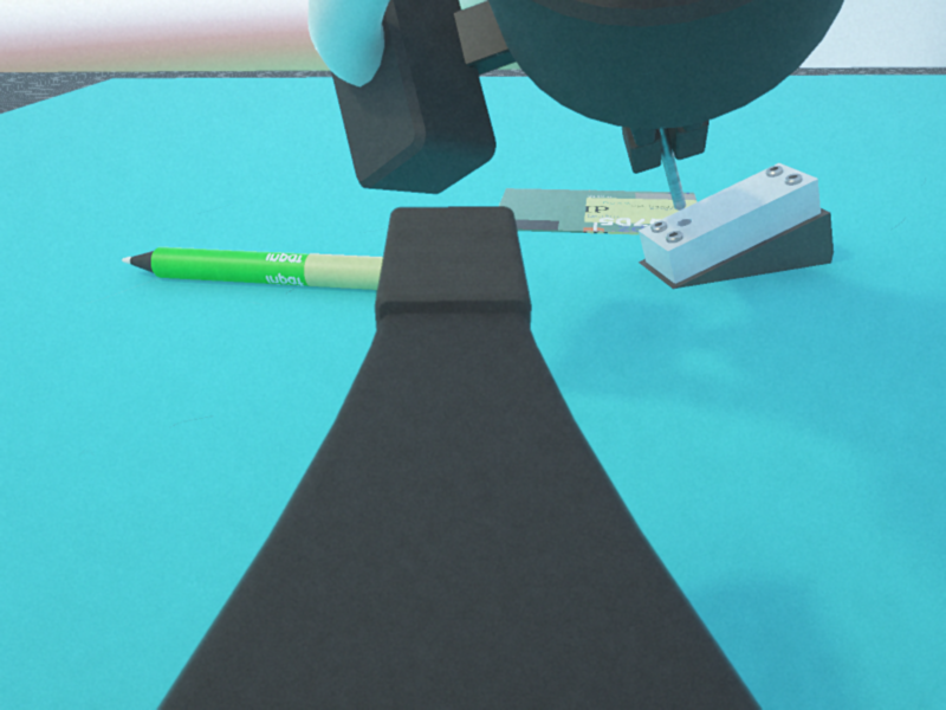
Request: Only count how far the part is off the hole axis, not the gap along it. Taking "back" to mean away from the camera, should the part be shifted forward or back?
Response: forward
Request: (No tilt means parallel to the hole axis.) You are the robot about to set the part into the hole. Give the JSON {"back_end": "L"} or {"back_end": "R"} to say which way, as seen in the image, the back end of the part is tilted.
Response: {"back_end": "L"}
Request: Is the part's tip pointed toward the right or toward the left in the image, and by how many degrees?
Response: Toward the right, 2°
